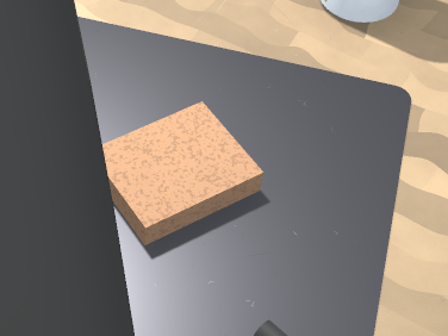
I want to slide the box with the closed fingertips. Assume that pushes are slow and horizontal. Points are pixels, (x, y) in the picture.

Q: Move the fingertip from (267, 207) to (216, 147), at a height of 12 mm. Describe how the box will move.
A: It slides, and turns counterclockwise by about 30° (seen from above).
